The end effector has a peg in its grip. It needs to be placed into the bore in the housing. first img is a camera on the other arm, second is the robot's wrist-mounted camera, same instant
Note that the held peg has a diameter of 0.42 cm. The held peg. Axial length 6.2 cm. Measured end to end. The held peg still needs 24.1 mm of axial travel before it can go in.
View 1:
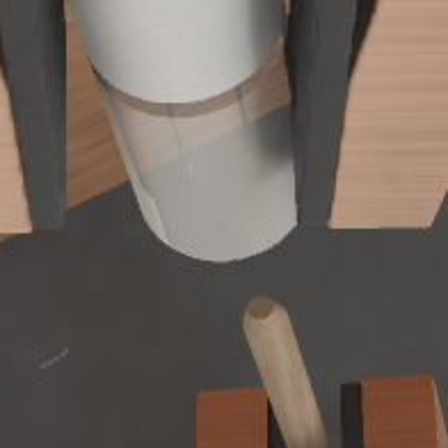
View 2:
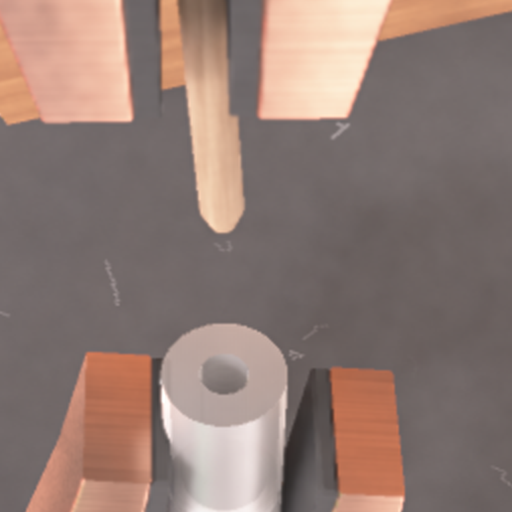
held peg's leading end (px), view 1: (260, 307)
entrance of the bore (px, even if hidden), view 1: (225, 181)
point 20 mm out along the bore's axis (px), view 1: (255, 296)
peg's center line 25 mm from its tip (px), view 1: (302, 427)
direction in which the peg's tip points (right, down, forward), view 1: [-0.17, -0.37, -0.91]
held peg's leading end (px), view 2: (223, 223)
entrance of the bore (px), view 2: (224, 374)
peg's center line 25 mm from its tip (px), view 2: (207, 43)
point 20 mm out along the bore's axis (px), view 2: (224, 256)
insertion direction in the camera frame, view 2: [-0.01, 0.56, 0.83]
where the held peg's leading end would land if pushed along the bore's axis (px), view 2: (223, 367)
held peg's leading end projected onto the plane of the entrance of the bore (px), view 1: (225, 170)
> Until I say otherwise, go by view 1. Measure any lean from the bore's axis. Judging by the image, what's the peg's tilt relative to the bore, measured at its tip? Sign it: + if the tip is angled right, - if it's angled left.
-2°
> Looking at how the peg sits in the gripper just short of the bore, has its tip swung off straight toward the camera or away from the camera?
Its tip has swung 4° away from the camera.
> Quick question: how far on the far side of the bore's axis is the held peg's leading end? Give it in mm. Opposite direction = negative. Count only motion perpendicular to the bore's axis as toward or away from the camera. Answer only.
0.9
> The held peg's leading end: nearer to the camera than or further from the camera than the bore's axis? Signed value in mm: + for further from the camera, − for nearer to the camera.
0.9
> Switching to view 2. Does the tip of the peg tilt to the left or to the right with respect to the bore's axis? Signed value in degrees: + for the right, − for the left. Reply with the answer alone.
3
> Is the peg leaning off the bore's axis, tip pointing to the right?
yes
